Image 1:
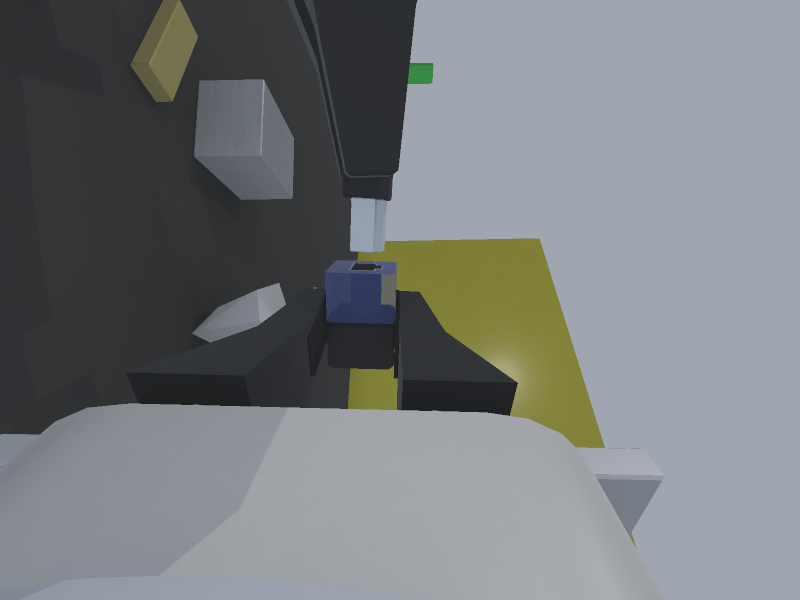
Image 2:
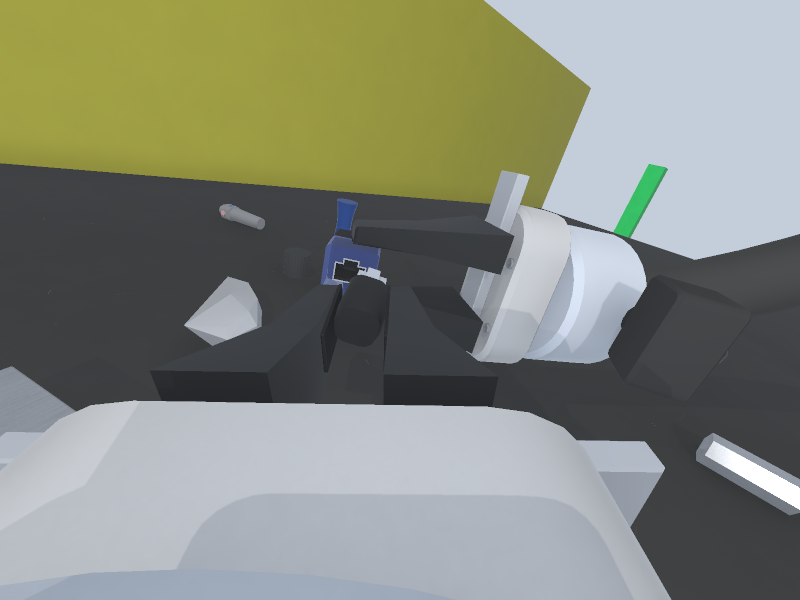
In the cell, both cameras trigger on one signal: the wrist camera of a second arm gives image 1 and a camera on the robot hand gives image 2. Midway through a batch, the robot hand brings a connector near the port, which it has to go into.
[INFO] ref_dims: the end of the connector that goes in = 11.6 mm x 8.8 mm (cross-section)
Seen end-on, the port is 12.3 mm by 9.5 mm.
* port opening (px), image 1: (364, 266)
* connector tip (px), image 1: (365, 250)
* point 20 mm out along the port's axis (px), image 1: (364, 205)
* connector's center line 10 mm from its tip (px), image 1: (366, 216)
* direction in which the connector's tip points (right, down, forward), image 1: [-0.06, 0.97, 0.24]
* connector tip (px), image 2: (370, 281)
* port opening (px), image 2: (349, 273)
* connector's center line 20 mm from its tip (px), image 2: (365, 298)
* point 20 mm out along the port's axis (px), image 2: (342, 291)
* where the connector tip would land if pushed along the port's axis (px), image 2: (371, 275)
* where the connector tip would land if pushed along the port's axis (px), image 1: (365, 272)
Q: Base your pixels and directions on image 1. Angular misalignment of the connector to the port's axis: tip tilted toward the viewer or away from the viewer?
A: toward
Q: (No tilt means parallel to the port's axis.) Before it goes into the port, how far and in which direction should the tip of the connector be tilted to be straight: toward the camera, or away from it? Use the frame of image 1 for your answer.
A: 2° away from the camera
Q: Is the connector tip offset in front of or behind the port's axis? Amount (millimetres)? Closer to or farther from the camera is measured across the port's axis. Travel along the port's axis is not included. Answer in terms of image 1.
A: 10 mm in front
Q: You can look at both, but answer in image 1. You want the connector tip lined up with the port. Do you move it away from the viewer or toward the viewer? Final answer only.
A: away
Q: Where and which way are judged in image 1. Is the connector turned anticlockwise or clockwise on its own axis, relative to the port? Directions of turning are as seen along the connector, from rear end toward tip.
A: clockwise
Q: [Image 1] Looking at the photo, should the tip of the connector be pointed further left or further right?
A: It should be pointed further right.
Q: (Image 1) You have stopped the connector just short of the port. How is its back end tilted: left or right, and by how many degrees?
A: Right, 2°
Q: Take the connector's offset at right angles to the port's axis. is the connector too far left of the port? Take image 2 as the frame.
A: no
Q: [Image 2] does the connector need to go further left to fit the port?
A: yes
